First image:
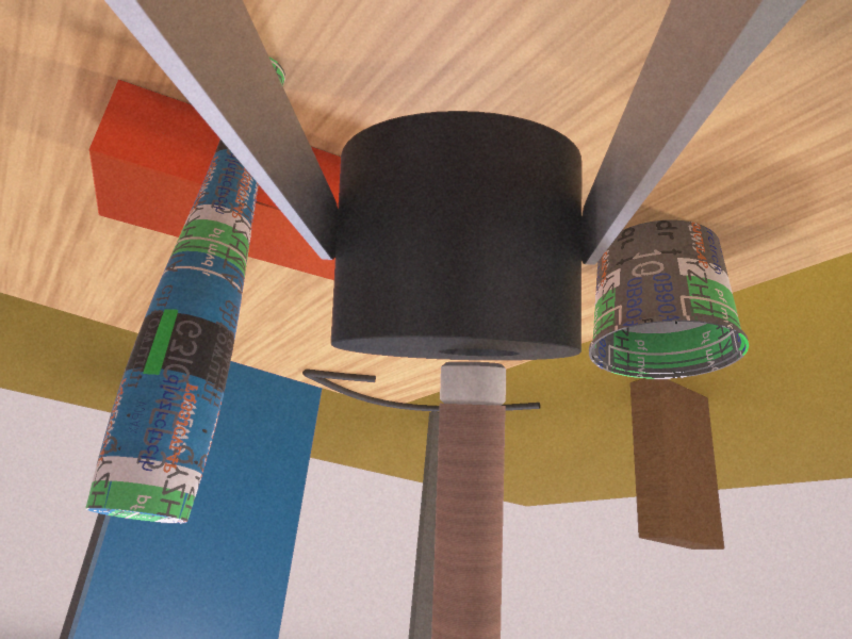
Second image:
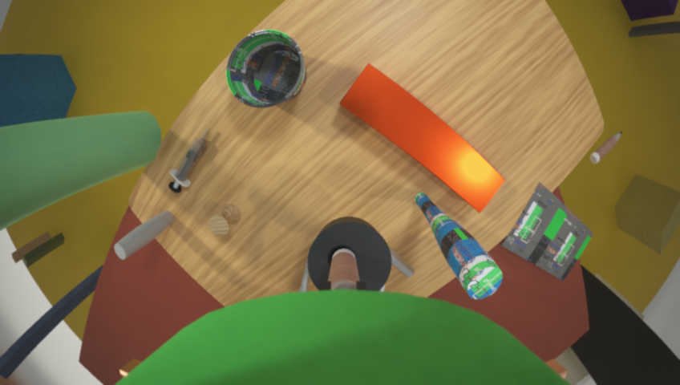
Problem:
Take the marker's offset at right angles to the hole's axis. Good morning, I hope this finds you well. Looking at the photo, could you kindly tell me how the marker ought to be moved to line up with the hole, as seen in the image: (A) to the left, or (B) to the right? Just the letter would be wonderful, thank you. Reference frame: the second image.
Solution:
A

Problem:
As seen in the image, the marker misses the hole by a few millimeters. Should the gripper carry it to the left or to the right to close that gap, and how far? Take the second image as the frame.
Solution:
To the left, 1.2 mm

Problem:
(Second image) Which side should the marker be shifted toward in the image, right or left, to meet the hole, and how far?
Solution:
Left, 1.2 mm
